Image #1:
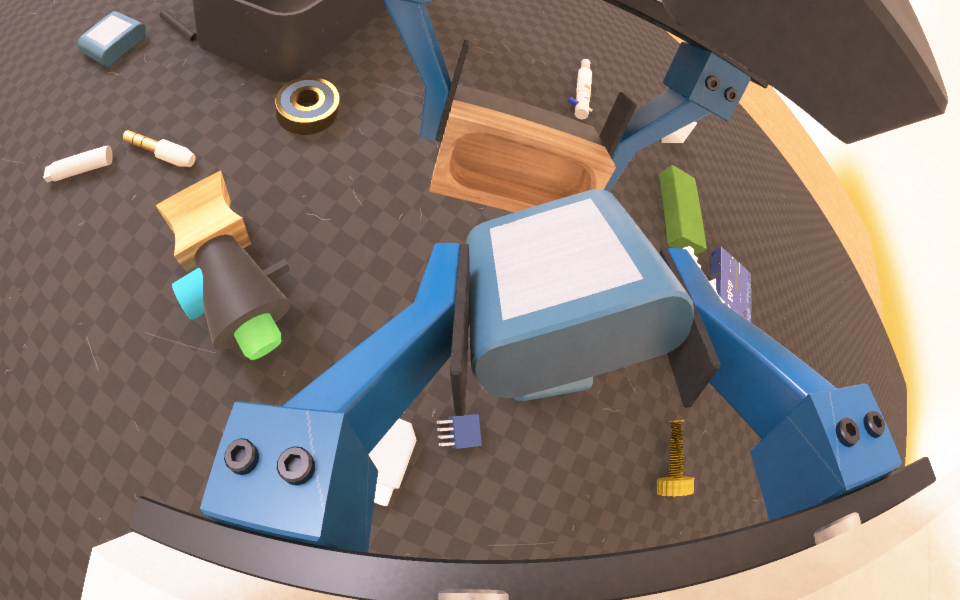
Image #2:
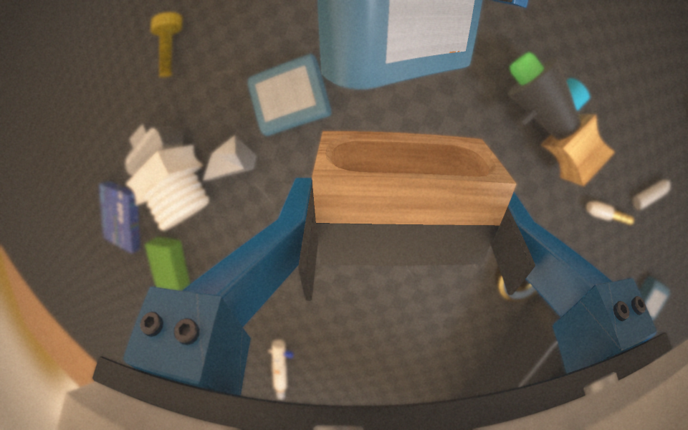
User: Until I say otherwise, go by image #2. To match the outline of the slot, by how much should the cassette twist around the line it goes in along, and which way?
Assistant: Clockwise, 35.0°.
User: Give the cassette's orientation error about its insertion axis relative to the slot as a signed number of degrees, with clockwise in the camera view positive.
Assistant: -35.0°
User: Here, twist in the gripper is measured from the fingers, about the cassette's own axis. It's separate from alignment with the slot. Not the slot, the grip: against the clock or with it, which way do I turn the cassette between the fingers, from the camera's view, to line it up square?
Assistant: with
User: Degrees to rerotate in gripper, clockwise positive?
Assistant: +18.5°
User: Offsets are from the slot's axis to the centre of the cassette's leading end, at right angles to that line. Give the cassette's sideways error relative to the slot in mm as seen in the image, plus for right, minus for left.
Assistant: -4.6 mm
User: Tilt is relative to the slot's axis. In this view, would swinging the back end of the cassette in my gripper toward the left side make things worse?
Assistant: No
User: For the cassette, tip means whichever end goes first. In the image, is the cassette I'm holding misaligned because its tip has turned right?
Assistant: No
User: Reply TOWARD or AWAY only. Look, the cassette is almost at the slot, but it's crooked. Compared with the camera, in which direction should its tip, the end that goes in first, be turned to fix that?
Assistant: TOWARD
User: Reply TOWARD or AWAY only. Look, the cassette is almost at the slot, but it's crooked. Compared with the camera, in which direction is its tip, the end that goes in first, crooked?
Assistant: AWAY
